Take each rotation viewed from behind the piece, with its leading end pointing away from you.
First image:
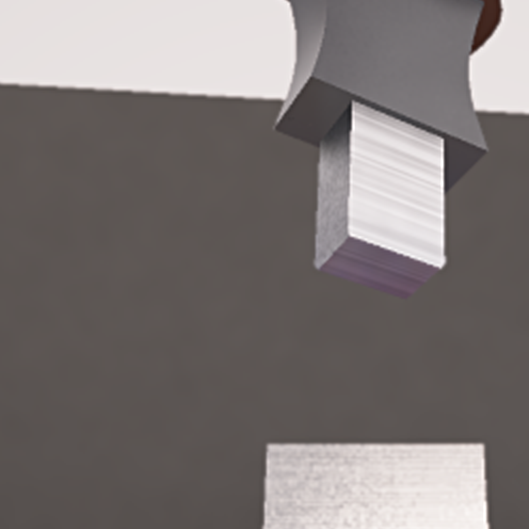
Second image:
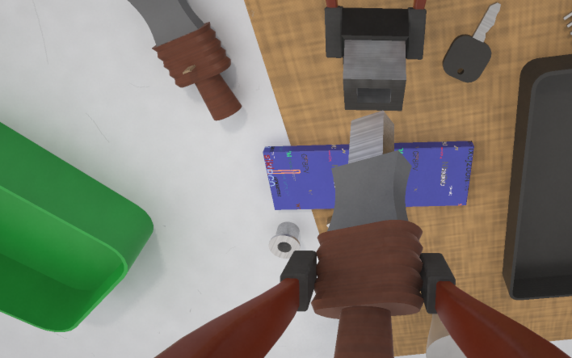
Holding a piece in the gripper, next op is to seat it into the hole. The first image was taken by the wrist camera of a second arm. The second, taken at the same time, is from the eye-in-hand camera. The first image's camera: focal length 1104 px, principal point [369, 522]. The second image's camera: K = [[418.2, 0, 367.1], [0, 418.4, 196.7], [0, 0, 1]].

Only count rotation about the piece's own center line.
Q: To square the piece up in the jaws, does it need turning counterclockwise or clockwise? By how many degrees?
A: Clockwise, 29°
